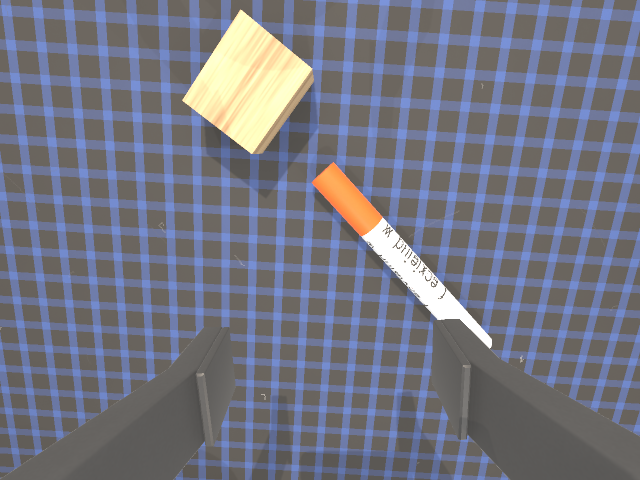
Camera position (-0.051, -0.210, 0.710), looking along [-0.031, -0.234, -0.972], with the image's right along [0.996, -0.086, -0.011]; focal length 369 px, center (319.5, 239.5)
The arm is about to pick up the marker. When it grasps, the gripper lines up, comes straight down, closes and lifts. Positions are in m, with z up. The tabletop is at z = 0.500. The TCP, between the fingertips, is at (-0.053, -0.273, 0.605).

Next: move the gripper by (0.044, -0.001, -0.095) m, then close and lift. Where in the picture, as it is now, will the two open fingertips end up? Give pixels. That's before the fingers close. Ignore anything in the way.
(350, 262) and (462, 258)

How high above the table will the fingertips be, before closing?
0.010 m

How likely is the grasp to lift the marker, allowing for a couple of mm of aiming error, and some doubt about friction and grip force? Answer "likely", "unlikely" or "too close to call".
too close to call

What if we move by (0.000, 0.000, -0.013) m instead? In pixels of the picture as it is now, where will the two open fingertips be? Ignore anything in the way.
(241, 337) and (421, 331)

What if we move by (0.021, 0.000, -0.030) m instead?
(303, 311) and (463, 306)

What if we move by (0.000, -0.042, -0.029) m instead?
(263, 407) and (413, 403)

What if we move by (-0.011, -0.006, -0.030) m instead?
(226, 332) and (383, 327)

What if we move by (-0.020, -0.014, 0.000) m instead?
(177, 400) and (369, 394)

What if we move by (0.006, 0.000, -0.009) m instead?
(257, 342) and (443, 336)

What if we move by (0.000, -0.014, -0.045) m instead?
(261, 329) and (403, 324)

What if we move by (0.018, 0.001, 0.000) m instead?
(287, 350) and (488, 344)
